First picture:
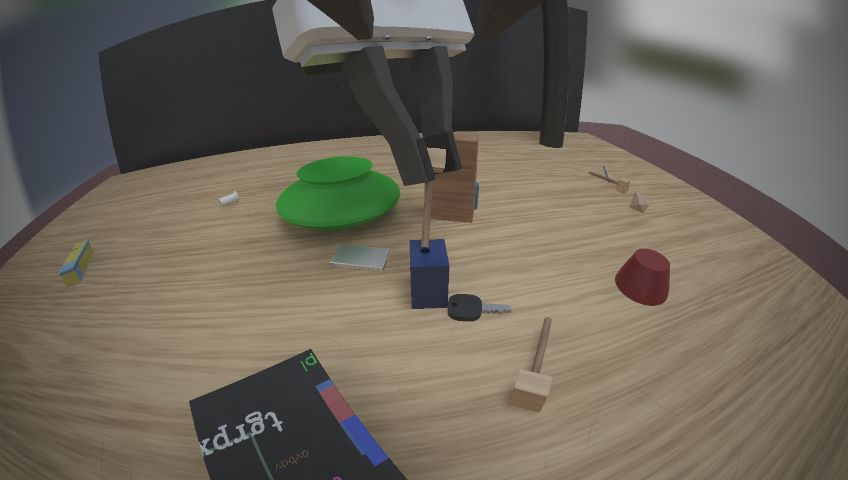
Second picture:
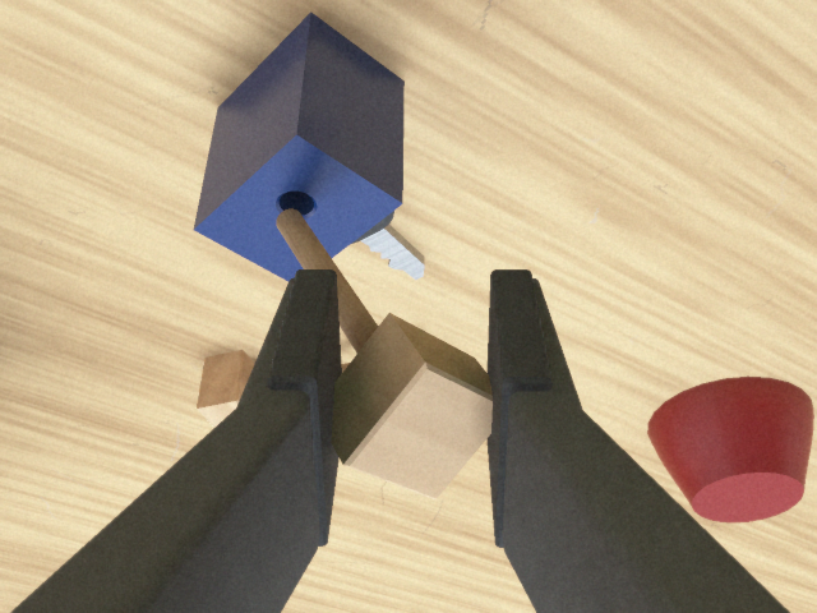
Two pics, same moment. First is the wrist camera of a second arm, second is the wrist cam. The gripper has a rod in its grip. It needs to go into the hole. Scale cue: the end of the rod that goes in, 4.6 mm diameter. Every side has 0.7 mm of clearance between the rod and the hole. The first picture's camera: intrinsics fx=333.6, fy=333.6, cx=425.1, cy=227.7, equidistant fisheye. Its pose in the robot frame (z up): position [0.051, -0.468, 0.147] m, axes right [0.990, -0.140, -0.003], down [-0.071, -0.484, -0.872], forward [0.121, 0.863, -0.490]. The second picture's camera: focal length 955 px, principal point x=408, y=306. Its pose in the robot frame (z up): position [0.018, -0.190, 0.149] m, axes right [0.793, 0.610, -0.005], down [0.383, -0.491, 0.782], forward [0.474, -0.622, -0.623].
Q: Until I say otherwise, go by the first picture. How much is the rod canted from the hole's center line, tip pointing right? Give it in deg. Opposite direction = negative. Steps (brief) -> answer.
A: Tip at x=424, y=246
50 mm back along its center line: x=430, y=166
If it were straight, that would be at x=424, y=169
The difference has a component of 6.8 px right
At about 1.72 px/mm, that's 6.8 / 1.72 = 4.0 mm
Its rear end leans asin(4.0 / 50) = 5° that way, so its tip points left
=> -5
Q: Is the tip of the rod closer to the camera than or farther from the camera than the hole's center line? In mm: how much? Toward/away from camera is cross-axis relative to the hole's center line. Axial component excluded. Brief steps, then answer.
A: The first picture: tip at x=424, y=246, hole at x=425, y=250
The second picture: tip at x=289, y=221, hole at x=296, y=205
Let g be the gap along the axis, d the offset away from the first picture's camera, and s the offset to the right in the first picture
s ≈ -0.4 mm
In the first picture it looks 2.1 mm out along the axis: 0.84 g + 0.55 d = 2.1
In the second picture it looks 2.8 mm out along the axis: 0.72 g - 0.56 d + 0.41 s = 2.8
Solving: g = 3.2 mm, d = -1.1 mm
=> 1.1 mm closer
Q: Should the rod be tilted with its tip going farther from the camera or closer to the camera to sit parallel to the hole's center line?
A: Farther
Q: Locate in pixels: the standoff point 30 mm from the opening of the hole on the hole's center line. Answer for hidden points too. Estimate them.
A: x=425, y=206
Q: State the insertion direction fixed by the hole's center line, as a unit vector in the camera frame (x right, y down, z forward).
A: [0.00, 0.87, 0.49]
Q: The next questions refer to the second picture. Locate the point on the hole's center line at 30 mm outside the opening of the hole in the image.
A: x=281, y=346
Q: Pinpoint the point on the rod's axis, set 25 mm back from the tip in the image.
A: x=338, y=294
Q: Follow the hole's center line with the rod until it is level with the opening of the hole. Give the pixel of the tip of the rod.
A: x=290, y=207
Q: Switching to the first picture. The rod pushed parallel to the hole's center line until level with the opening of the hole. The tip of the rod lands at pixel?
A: x=424, y=251
